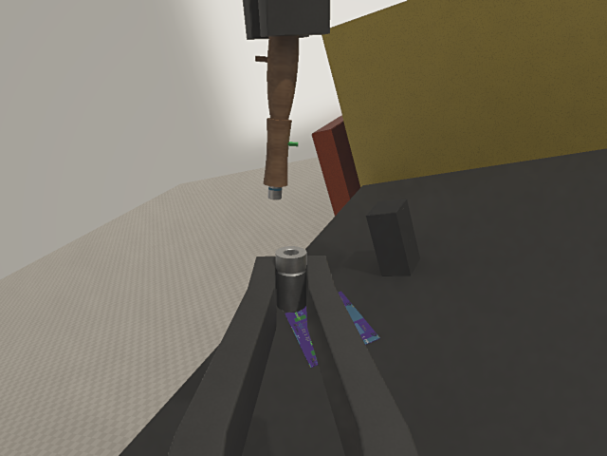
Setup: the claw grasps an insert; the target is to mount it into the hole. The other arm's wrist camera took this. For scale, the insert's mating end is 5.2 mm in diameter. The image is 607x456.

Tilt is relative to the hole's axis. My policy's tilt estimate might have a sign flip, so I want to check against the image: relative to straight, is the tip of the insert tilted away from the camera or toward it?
The tip is tilted toward the camera.
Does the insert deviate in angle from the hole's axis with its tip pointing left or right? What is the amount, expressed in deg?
left, 5 degrees
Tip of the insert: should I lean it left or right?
Right.
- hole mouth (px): (290, 252)
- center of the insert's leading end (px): (274, 198)
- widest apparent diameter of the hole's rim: 15 px
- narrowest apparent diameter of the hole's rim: 6 px
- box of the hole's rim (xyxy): [283, 249, 298, 255]
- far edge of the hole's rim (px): (290, 249)
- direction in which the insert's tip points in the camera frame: [-0.08, 0.95, 0.30]
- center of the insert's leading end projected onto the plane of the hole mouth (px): (275, 251)
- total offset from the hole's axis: 0.0060 m
